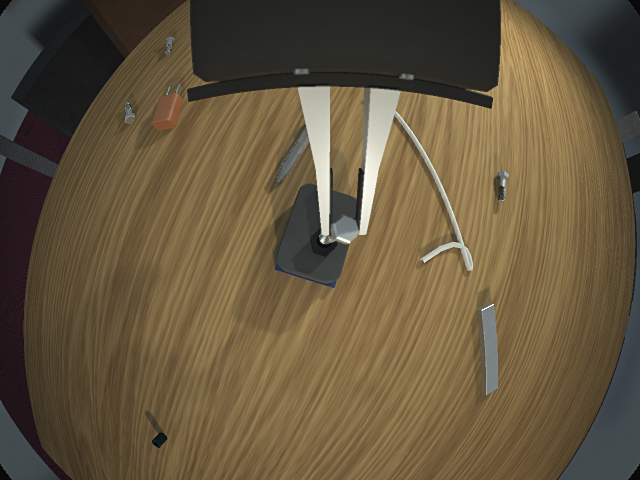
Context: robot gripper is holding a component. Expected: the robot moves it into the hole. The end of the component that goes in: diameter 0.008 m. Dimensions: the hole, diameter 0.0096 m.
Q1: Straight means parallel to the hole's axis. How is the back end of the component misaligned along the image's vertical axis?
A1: Tilted down
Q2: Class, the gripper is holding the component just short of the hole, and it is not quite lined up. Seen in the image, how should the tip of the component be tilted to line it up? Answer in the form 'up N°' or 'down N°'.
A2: down 4°
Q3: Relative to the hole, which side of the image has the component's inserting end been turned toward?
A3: Left
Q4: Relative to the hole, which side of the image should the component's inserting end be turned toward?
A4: Right
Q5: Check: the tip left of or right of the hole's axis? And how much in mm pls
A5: left, 0.3 mm
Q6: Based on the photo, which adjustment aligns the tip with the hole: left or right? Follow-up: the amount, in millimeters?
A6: right, 0.3 mm
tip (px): (325, 238)
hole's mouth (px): (324, 240)
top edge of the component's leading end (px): (325, 231)
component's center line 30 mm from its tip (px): (343, 230)
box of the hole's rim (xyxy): [316, 233, 331, 248]
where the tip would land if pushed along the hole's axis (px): (323, 241)
